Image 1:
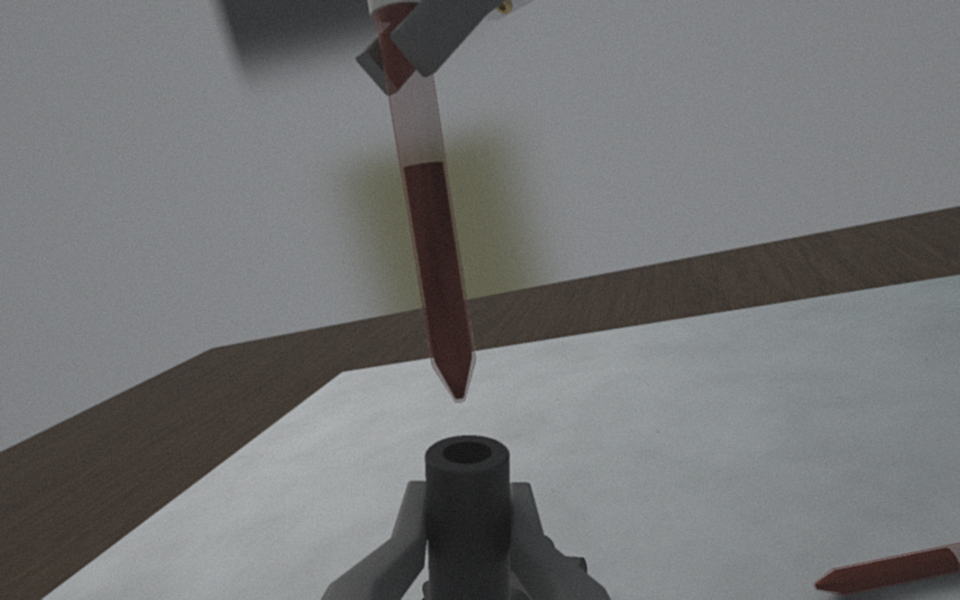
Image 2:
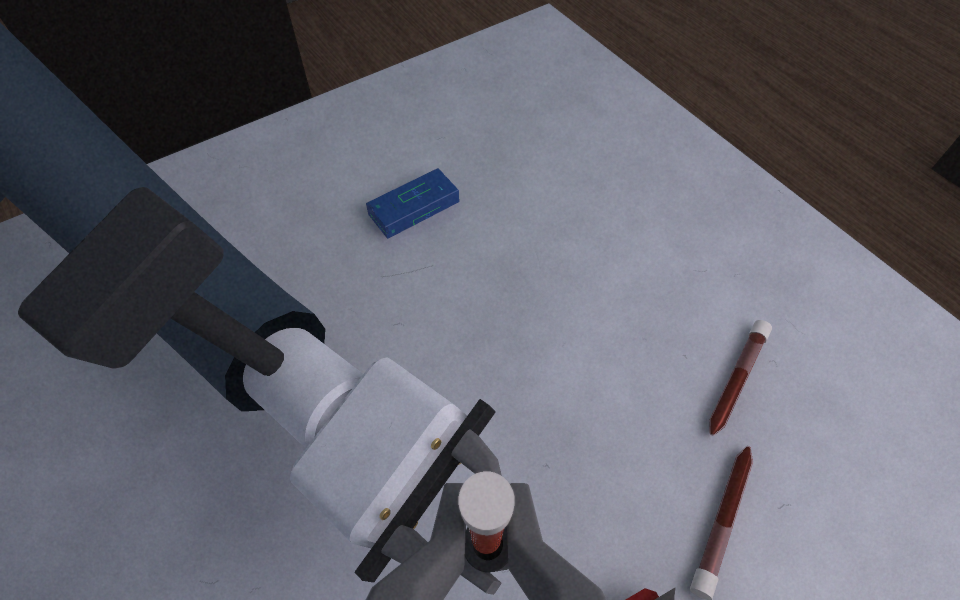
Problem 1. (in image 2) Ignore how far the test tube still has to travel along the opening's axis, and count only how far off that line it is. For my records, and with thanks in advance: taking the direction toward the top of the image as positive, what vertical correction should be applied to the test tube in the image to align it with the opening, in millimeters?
-0.9 mm
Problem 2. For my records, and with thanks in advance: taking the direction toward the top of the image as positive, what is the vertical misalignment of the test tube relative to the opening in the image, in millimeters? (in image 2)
+0.9 mm
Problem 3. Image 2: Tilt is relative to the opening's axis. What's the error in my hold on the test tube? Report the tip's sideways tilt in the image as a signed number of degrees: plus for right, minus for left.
-8°
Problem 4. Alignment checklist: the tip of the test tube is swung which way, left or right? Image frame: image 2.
left
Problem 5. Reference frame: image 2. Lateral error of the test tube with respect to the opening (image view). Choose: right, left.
Right
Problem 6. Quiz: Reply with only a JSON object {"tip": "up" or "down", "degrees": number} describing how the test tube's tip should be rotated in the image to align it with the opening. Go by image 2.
{"tip": "up", "degrees": 3}
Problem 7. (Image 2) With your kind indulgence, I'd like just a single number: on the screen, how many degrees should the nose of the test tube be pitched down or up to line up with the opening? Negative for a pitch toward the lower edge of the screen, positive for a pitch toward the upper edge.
+3°
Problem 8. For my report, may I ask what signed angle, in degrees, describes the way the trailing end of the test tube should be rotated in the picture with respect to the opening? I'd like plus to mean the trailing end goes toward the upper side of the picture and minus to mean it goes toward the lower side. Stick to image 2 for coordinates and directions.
-3°
